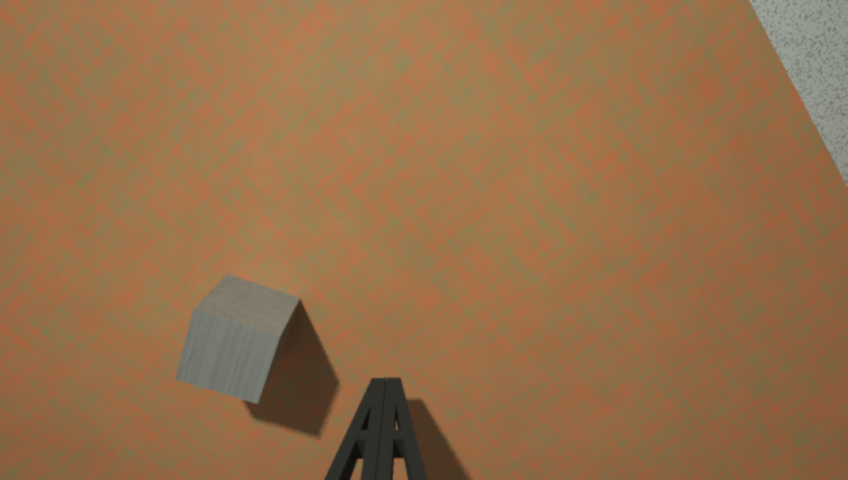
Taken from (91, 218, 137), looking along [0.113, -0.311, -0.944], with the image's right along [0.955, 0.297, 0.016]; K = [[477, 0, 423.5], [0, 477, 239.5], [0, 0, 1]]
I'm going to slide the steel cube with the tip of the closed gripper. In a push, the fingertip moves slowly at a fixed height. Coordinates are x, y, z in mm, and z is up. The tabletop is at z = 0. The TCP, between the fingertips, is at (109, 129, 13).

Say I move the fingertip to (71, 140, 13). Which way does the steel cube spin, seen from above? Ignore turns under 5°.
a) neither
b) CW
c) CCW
c

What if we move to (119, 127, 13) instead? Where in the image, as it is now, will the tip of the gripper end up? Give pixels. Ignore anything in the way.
(416, 396)

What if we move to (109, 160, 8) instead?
(415, 290)

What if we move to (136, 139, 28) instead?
(489, 412)

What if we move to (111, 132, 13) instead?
(396, 376)

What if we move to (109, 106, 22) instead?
(364, 463)
